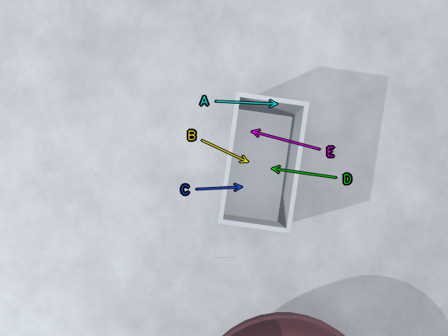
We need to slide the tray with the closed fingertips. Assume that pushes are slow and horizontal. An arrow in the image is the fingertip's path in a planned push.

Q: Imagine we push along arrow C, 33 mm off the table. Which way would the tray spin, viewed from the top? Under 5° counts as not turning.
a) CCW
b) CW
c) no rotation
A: a

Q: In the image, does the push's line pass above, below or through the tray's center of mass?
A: Below it

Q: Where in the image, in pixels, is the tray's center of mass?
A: (259, 164)

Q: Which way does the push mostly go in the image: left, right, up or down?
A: right

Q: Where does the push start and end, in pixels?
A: From (196, 189) to (241, 186)
